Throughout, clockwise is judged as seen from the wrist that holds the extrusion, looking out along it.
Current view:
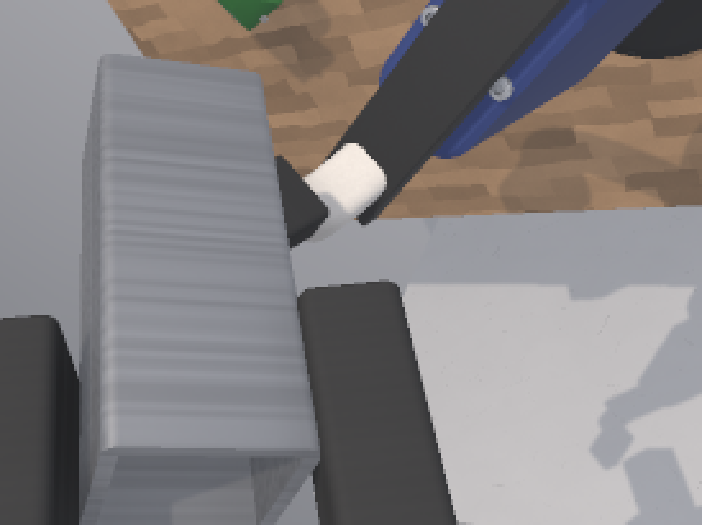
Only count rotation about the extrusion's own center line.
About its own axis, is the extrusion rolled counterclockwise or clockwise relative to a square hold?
Clockwise
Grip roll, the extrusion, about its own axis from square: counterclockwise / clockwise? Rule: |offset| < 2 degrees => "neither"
Clockwise
